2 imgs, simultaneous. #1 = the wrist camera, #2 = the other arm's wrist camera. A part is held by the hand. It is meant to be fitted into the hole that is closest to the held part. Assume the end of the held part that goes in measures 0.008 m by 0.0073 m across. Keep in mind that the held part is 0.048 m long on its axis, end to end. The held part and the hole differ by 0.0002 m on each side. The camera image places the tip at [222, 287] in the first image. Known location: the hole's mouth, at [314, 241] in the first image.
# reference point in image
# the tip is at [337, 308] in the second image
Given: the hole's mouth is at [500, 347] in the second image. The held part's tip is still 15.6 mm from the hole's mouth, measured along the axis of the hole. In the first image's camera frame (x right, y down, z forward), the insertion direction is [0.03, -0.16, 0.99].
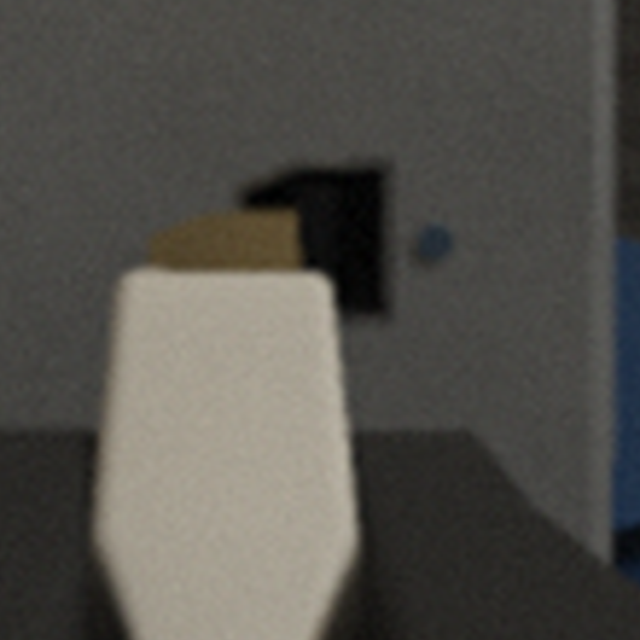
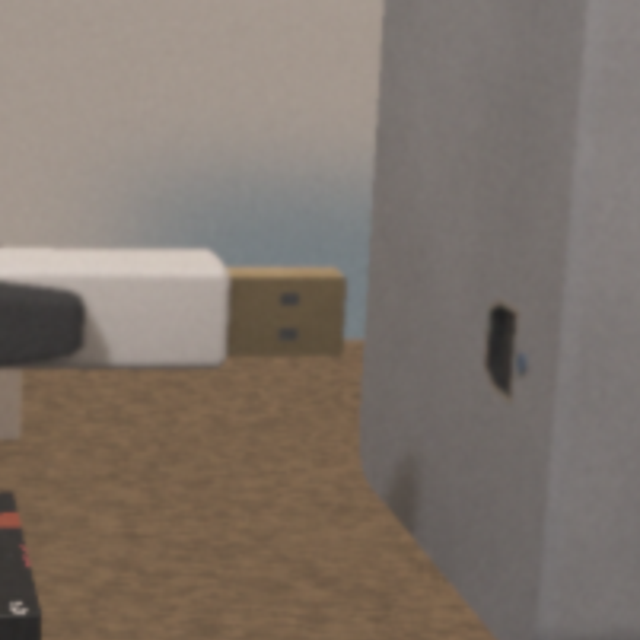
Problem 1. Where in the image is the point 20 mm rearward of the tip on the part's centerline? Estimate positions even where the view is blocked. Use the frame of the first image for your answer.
[223, 435]
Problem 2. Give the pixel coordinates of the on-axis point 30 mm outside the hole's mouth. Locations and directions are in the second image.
[202, 347]
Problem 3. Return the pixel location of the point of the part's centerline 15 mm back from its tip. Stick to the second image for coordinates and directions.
[188, 308]
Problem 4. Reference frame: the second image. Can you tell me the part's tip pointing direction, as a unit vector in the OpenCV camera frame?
[0.98, 0.00, 0.21]
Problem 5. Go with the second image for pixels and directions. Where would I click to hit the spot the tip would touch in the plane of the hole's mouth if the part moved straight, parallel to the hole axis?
[486, 309]
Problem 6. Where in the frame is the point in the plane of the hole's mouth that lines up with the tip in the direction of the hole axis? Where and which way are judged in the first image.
[222, 195]
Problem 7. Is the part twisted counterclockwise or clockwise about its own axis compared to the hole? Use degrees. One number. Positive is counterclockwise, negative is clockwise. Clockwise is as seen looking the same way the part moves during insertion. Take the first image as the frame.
-1
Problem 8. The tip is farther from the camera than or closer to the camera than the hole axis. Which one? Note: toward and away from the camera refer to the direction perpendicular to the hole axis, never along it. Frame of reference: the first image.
Closer
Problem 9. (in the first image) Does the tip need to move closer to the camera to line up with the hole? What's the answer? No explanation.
No
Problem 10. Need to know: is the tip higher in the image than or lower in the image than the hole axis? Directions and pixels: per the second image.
Higher
